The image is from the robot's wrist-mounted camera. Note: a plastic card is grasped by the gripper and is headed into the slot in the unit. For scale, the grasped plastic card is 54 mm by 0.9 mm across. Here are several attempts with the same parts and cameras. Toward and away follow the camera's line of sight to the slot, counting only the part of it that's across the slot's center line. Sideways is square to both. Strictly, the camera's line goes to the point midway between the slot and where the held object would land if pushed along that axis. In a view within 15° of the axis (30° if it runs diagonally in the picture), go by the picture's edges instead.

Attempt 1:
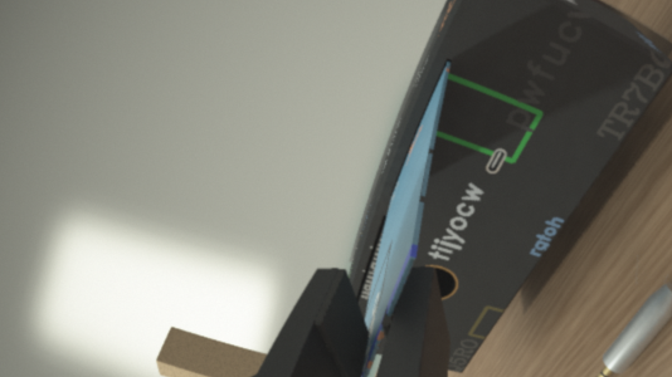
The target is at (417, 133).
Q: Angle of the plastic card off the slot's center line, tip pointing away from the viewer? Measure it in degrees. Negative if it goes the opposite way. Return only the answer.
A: 0
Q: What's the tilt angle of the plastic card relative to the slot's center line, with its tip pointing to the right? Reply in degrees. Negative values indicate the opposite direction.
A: 0
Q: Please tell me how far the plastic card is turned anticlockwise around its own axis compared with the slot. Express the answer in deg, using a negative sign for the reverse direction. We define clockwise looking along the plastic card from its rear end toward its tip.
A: 0
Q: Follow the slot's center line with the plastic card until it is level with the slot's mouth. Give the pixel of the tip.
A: (417, 133)

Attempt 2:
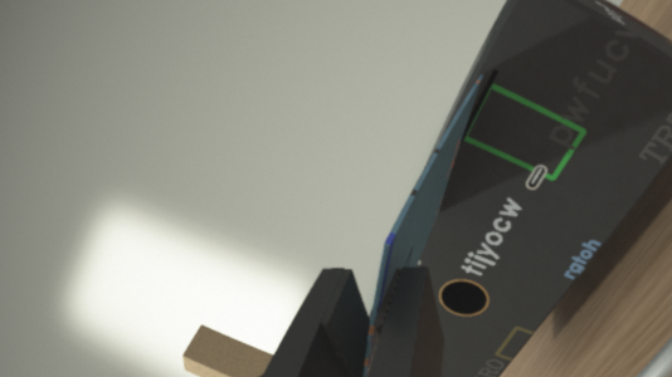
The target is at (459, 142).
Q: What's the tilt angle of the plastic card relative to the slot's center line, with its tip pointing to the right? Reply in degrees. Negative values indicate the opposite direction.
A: 3
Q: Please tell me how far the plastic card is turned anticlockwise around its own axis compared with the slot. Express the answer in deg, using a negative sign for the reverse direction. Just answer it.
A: 7
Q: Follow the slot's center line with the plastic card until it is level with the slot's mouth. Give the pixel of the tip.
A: (457, 148)

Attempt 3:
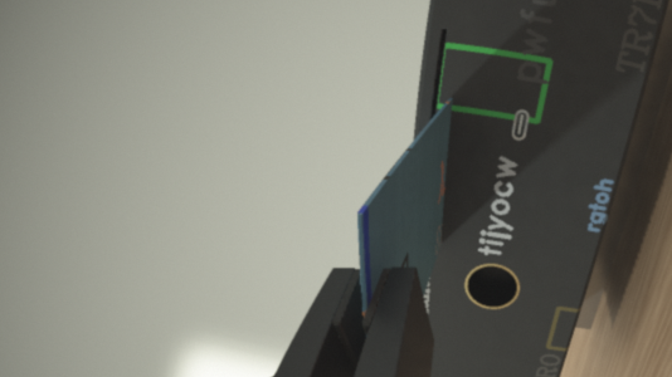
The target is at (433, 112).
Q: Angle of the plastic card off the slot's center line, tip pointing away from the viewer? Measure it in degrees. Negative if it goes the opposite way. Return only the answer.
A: 1
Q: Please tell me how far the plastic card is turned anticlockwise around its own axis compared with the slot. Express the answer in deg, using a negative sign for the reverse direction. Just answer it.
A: 2
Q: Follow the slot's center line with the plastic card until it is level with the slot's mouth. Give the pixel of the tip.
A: (444, 175)

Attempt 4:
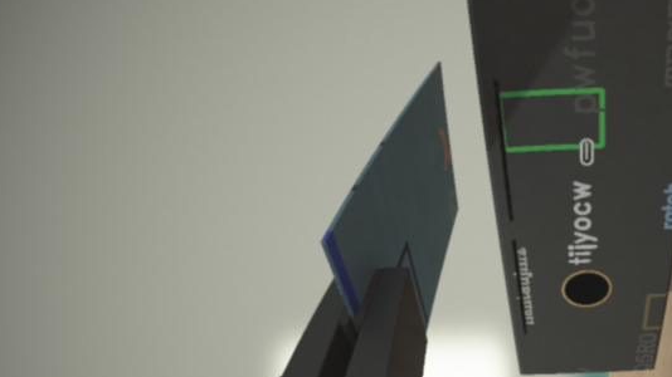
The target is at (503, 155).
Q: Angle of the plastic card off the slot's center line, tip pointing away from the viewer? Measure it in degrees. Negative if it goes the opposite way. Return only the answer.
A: -2
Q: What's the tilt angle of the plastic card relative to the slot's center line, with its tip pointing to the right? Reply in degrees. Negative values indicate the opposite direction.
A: 0
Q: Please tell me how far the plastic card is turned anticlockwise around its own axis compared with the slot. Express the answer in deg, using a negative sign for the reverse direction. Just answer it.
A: -3
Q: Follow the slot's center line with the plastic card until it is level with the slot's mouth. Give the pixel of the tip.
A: (452, 131)

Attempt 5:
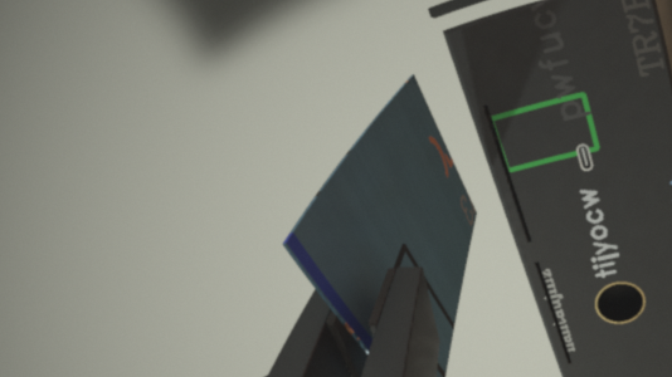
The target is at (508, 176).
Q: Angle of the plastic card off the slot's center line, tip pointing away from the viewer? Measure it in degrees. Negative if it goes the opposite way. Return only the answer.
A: -7
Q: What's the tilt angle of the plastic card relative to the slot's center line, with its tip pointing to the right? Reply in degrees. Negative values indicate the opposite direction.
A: -7
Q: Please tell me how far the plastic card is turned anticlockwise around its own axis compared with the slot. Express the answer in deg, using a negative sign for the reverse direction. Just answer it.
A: 1
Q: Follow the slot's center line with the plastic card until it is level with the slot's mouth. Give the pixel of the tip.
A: (455, 136)

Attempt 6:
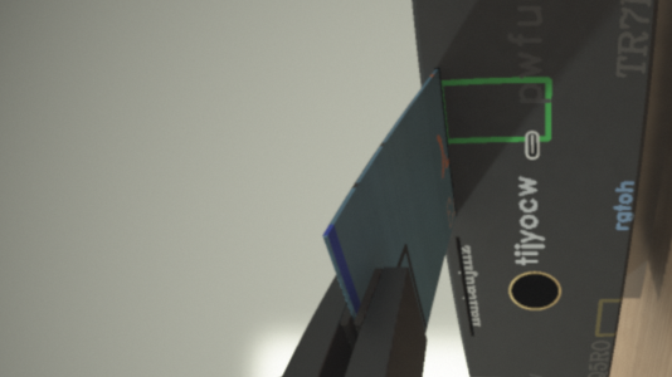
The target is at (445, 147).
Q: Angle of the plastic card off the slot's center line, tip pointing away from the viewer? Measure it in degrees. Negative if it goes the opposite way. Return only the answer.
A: 0
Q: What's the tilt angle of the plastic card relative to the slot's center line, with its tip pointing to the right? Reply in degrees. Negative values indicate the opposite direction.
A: 0
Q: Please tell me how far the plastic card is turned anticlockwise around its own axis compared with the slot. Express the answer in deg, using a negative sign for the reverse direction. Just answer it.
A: 0
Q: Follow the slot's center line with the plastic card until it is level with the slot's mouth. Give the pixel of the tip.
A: (445, 147)

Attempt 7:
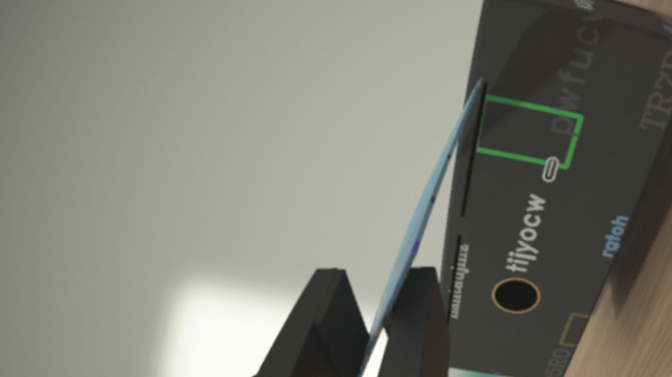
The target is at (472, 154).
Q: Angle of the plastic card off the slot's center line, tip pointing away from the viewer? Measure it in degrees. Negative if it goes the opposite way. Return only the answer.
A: 0
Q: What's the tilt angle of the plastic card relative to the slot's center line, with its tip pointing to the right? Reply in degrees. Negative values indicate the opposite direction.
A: 0
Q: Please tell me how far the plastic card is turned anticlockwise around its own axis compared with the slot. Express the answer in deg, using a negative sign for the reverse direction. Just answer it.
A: -17
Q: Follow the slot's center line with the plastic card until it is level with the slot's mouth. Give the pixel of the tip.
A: (451, 134)

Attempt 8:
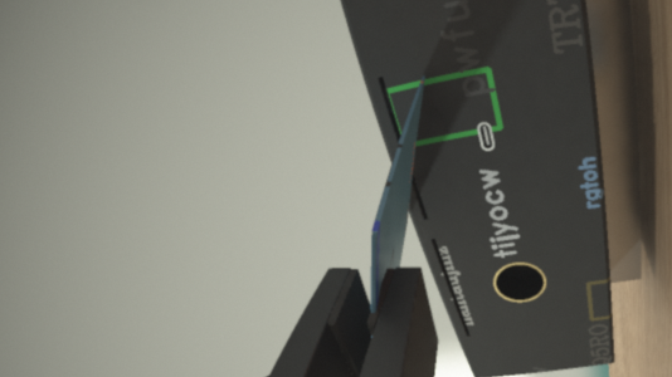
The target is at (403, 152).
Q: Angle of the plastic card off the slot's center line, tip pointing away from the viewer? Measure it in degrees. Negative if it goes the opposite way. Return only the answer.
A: 3
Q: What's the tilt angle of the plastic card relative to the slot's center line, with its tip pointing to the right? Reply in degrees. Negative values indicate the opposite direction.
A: -4
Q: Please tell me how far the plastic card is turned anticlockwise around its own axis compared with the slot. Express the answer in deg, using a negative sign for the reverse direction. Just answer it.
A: -22
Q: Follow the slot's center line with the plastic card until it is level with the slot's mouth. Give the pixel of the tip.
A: (414, 152)
